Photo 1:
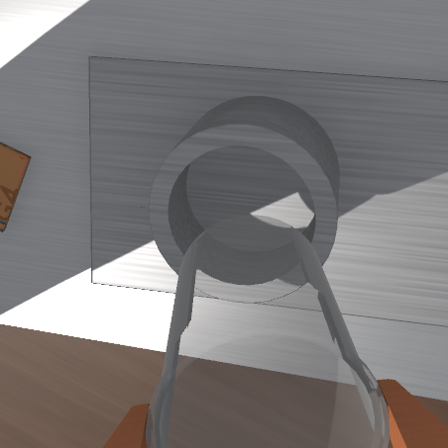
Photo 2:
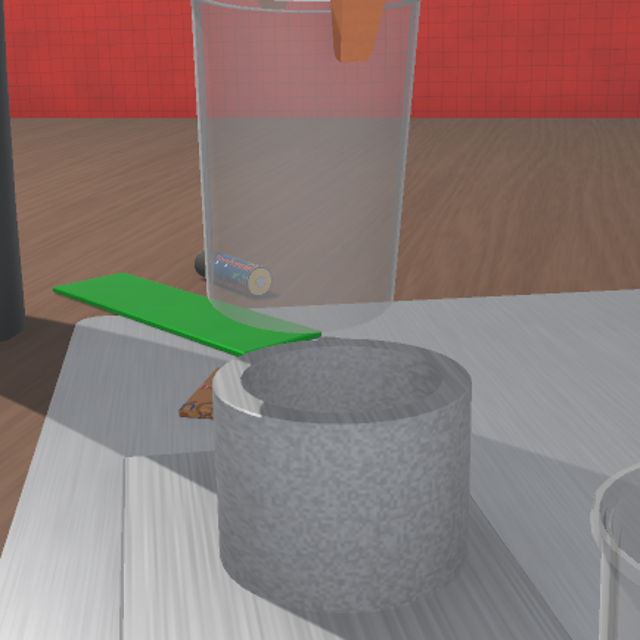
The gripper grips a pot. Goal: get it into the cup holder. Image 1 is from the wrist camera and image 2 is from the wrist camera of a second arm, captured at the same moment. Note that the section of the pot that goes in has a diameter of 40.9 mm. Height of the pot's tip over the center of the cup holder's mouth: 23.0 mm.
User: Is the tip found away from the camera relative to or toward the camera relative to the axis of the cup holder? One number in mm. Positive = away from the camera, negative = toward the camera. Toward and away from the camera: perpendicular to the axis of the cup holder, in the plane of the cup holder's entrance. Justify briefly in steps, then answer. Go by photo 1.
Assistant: Photo 1: tip at [250, 282], cup holder at [240, 217]
Photo 2: tip at [300, 290], cup holder at [340, 376]
Let g be the gap along the axis, d the offset away from photo 1's camera, and s the offset to the right in photo 1
s ≈ 9.1 mm
In photo 1 it looks 15.9 mm out along the axis: 0.39 g + 0.92 d - 0.05 s = 15.9
In photo 2 it looks 18.9 mm out along the axis: 0.94 g + 0.02 d - 0.33 s = 18.9
Solving: g = 23.1 mm, d = 8.0 mm
So: 8.0
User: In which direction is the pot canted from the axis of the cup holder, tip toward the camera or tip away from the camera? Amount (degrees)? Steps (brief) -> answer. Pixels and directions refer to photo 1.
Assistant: Tip at [250, 282]
50 mm back along its center line: [262, 387]
If it were straight, that would be at [219, 385]
The difference has a component of 10.8 px toward the camera
At about 3.93 px/mm, that's 10.8 / 3.93 = 2.7 mm
Its tail end leans asin(2.7 / 50) = 3° that way, so its tip points away from the camera
So: away, 3 degrees
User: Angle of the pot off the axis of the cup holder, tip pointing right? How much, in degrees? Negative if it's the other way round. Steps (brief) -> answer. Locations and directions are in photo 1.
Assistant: Tip at [250, 282]
50 mm back along its center line: [262, 387]
If it were straight, that would be at [219, 385]
The difference has a component of 40.7 px right
At about 4.66 px/mm, that's 40.7 / 4.66 = 8.7 mm
Its tail end leans asin(8.7 / 50) = 10° that way, so its tip points left
So: -10
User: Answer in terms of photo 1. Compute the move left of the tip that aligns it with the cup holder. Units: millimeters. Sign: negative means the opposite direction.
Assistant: 9.1
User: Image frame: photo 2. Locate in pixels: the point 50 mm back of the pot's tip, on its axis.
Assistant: [304, 62]
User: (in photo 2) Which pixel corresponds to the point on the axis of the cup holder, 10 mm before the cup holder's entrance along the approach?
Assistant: [340, 335]
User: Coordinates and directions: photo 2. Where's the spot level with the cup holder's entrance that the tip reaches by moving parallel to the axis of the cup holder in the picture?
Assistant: [302, 389]
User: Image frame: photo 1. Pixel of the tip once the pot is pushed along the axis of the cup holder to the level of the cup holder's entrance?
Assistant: [260, 249]
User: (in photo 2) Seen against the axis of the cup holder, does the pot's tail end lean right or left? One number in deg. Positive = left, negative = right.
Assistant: -2
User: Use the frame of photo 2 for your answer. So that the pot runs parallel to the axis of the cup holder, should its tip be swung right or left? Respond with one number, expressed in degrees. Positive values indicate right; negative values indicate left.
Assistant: 2
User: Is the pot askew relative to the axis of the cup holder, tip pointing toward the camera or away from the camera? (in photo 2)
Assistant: away
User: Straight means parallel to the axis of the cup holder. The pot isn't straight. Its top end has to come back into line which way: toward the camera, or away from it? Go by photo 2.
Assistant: away
